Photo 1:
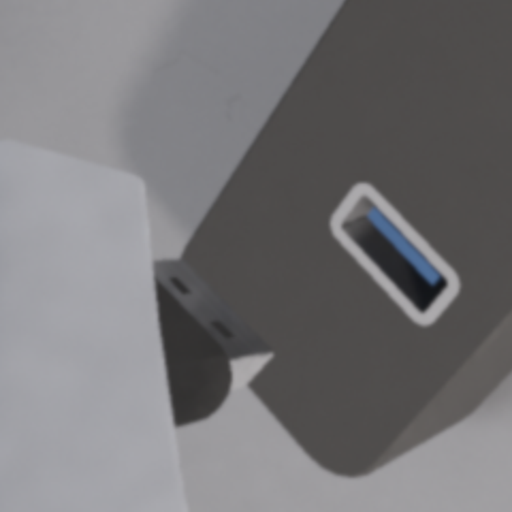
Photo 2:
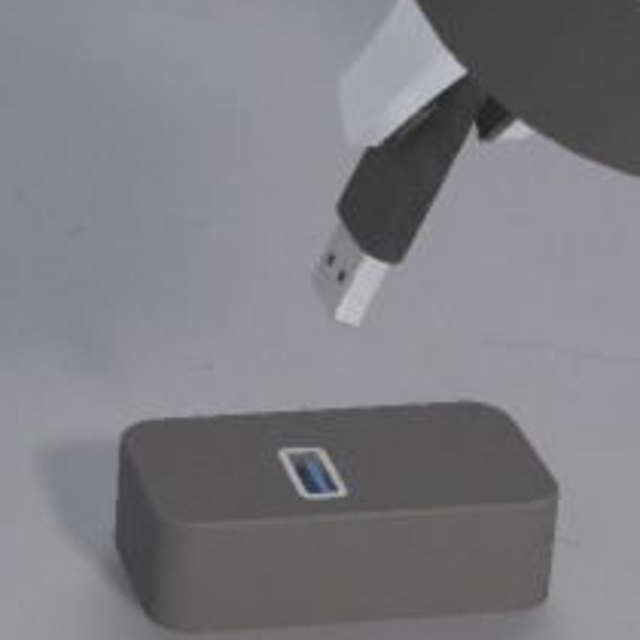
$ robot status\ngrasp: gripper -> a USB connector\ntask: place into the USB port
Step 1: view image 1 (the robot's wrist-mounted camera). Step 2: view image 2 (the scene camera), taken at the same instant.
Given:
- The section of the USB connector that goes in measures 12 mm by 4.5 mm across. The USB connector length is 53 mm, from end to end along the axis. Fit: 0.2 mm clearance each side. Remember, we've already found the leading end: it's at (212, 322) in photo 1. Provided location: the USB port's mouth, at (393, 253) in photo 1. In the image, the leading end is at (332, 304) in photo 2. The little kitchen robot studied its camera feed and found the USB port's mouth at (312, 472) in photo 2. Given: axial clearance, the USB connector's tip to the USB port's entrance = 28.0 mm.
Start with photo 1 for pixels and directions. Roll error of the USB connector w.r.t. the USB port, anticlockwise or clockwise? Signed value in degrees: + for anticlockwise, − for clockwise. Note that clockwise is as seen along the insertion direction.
2
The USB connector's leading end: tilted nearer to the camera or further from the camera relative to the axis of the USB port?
further
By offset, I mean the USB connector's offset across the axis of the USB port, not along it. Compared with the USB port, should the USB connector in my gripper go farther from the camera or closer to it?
It should go farther from the camera.
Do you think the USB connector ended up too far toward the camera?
Yes
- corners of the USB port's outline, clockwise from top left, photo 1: (364, 192), (450, 282), (423, 315), (339, 226)
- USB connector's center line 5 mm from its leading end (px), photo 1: (187, 326)
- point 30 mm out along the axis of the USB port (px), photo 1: (193, 341)
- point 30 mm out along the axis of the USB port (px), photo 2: (326, 293)
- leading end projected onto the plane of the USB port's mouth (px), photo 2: (319, 471)
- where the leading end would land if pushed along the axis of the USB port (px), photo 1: (397, 242)
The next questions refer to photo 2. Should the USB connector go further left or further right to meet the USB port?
left
